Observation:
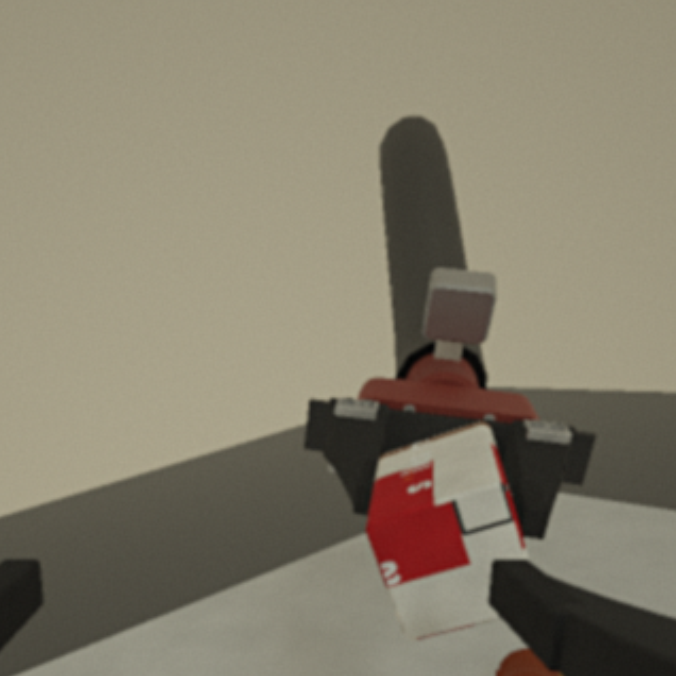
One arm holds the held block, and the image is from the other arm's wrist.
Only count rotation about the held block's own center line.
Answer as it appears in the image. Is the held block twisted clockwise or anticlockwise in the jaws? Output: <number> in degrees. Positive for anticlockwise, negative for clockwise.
27.0

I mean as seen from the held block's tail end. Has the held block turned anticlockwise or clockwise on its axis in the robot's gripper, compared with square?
Clockwise

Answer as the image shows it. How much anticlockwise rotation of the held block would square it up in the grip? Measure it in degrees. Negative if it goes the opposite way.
-27.0

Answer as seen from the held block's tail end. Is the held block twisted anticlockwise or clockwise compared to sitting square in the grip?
Clockwise
